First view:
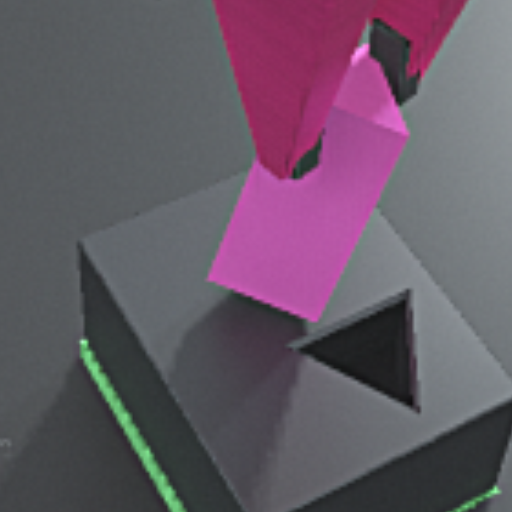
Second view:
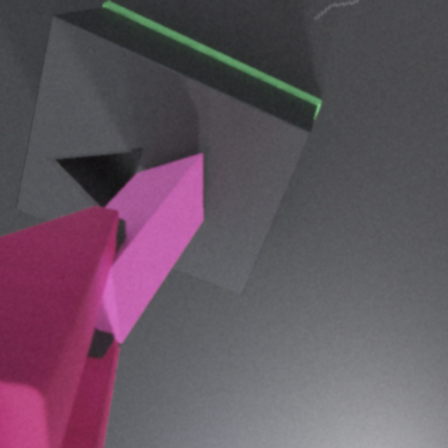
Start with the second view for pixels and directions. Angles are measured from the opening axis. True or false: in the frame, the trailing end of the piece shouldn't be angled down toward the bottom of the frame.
True
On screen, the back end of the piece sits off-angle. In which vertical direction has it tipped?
Down
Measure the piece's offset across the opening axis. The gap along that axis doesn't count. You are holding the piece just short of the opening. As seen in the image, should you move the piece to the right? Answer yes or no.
No
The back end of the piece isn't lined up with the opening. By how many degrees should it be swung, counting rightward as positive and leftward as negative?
+9°
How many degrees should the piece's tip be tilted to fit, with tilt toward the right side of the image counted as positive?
-9°
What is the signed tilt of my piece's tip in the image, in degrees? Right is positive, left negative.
9°
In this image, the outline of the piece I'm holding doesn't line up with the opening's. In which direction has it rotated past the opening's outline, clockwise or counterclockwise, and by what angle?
Counterclockwise, 14°.
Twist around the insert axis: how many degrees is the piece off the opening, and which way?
14°, counterclockwise
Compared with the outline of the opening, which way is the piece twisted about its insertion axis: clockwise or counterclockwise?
It's twisted counterclockwise.
